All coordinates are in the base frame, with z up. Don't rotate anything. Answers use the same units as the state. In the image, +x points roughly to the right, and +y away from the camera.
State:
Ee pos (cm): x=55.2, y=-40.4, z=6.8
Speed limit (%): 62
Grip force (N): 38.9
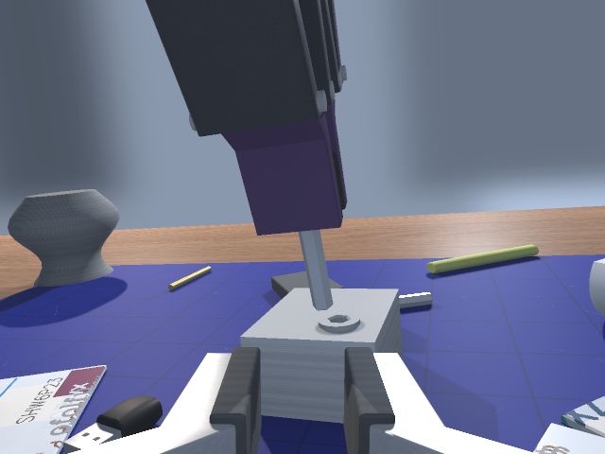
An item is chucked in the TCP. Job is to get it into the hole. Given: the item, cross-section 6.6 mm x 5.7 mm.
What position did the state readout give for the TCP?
x=55.2, y=-40.4, z=6.8

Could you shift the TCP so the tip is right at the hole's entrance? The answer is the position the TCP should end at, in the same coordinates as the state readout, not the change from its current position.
x=55.8, y=-39.3, z=5.9

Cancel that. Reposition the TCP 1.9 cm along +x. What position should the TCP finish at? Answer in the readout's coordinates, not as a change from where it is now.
x=57.1, y=-40.4, z=6.8
